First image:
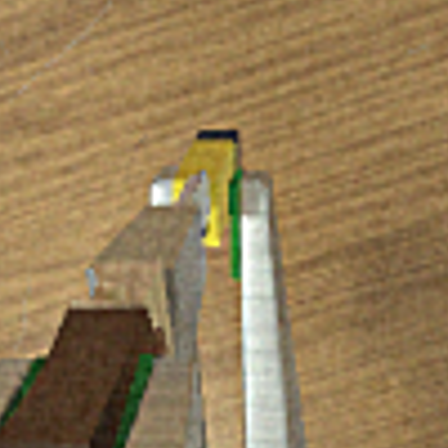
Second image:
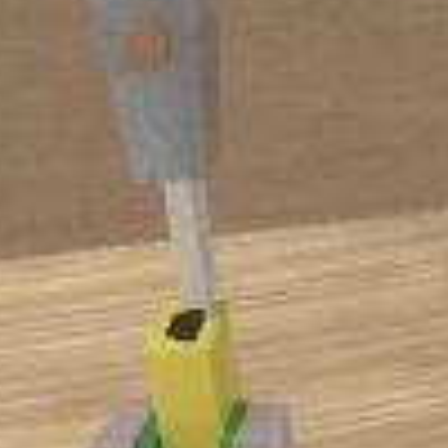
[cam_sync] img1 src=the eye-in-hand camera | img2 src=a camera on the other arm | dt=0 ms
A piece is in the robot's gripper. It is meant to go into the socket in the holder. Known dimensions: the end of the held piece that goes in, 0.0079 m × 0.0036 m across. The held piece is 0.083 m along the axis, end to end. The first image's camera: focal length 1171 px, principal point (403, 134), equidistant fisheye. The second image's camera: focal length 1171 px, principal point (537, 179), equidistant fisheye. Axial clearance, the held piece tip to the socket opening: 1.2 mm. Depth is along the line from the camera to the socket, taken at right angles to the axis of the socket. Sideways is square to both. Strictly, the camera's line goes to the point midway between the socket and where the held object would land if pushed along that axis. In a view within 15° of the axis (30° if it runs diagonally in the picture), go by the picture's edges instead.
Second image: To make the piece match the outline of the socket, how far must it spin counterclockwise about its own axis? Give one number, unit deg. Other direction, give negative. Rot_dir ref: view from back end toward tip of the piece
-4

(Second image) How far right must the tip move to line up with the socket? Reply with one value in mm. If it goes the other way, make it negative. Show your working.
Tip at (200, 296), socket at (185, 324)
Gap along the axis ≈ 1.2 mm
Pushed straight in, it lands at (202, 304)
Its miss has a component of 19.6 px right
Scale that way ≈ 8.4 px/mm
Offset = 19.6 / 8.4 = 2.3 mm
Answer: -2.3

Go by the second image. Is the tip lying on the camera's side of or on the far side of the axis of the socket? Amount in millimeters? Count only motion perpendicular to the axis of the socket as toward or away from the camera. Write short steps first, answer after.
The second image: tip at (200, 296), socket at (185, 324)
The first image: tip at (198, 191), socket at (195, 213)
Let g be the gap along the axis, d the offset away from the second image's camera, and s the offset to the right in the second image
s ≈ 2.3 mm
In the second image it looks 3.0 mm out along the axis: 0.88 g + 0.47 d = 3.0
In the first image it looks -3.6 mm out along the axis: 0.47 g - 0.66 d - 0.58 s = -3.6
Solving: g = 1.1 mm, d = 4.2 mm
Answer: Far side, 4.2 mm
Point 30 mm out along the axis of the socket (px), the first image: (156, 300)
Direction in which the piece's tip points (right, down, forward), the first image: [0.04, -0.37, 0.93]
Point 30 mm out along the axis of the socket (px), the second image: (146, 76)
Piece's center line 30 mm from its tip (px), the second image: (164, 52)
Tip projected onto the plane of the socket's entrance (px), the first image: (200, 188)
